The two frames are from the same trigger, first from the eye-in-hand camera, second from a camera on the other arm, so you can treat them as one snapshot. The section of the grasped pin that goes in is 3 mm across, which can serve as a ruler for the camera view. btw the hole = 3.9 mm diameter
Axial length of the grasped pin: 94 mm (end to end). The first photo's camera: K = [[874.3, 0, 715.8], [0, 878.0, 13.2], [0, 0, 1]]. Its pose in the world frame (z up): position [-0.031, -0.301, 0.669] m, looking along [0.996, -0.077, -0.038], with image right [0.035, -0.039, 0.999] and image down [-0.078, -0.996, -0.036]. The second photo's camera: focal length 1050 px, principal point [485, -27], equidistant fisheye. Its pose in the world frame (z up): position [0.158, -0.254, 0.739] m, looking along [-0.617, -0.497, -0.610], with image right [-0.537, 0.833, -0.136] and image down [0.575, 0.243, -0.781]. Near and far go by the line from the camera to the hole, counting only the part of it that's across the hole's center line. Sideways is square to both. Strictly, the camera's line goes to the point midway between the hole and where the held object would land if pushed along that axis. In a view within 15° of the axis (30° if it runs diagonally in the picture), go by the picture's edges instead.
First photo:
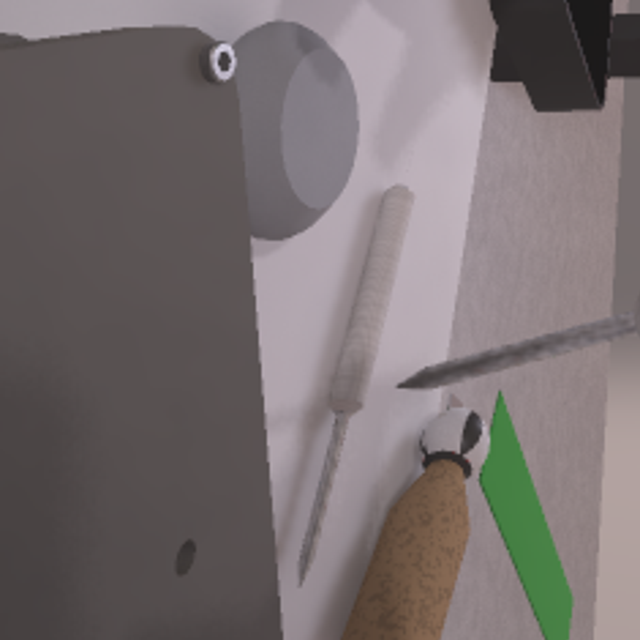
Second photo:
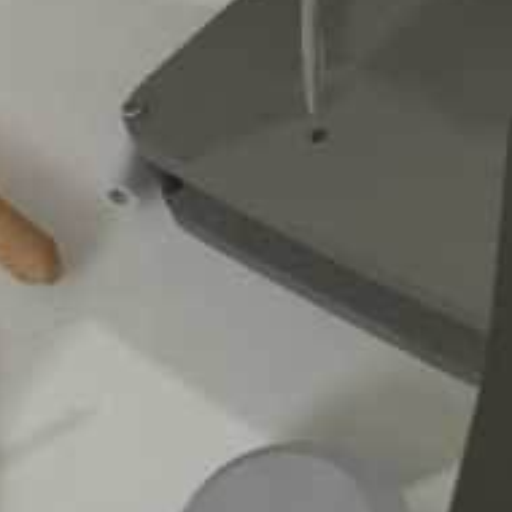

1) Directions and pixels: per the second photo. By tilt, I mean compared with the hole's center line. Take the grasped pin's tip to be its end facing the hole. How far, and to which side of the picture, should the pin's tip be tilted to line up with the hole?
11° to the right
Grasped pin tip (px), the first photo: [396, 386]
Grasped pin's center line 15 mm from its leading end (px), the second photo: [311, 55]
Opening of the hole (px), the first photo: [185, 557]
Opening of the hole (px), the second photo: [317, 135]
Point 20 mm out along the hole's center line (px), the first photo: [343, 555]
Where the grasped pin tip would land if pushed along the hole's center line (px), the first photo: [228, 390]
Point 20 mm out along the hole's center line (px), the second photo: [291, 60]
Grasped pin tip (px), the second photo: [313, 115]
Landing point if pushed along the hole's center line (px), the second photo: [344, 203]
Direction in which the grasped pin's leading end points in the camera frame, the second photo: [-0.11, 0.72, 0.69]
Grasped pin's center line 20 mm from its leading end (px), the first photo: [534, 349]
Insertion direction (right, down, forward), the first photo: [-1.00, 0.04, 0.04]
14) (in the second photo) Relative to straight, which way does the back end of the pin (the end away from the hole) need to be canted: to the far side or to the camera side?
Far side
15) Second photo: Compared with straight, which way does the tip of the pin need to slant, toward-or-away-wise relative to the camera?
Toward the camera
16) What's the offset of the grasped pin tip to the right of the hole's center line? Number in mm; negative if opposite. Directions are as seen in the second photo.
0
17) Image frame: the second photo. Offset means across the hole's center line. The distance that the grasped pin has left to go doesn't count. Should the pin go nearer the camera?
No
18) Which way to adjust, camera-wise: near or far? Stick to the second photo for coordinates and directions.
Far.
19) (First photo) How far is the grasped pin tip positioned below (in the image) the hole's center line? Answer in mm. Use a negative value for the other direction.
-19
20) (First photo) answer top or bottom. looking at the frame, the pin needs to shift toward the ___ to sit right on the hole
bottom
